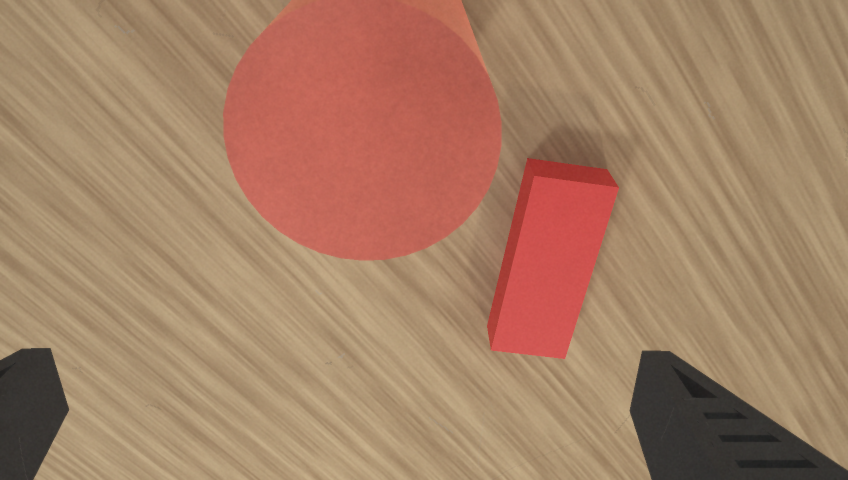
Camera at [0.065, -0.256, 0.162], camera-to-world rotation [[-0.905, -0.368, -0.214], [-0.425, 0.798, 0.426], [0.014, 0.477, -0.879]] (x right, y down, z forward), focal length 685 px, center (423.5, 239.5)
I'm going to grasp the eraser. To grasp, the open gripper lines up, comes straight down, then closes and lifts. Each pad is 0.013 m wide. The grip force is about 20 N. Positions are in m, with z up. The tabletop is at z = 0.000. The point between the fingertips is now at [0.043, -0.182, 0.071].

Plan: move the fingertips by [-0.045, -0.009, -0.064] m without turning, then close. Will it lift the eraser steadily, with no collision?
Yes.

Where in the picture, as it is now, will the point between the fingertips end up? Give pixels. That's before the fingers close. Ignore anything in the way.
[543, 251]

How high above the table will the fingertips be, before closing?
0.007 m

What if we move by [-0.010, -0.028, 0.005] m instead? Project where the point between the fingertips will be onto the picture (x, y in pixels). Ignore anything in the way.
[483, 290]

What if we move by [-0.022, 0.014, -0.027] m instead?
[430, 376]

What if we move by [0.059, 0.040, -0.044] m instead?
[63, 295]

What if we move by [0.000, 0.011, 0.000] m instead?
[325, 426]
